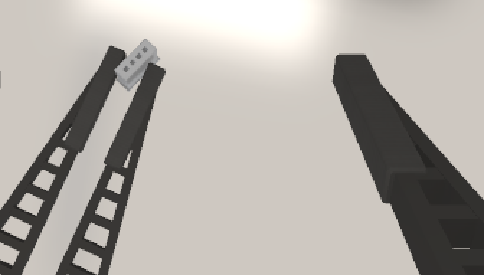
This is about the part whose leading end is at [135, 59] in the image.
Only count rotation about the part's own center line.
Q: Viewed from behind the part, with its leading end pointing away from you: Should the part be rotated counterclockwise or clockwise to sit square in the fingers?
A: Clockwise

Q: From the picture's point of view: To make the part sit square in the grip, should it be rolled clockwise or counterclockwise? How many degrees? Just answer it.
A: Counterclockwise, 20°
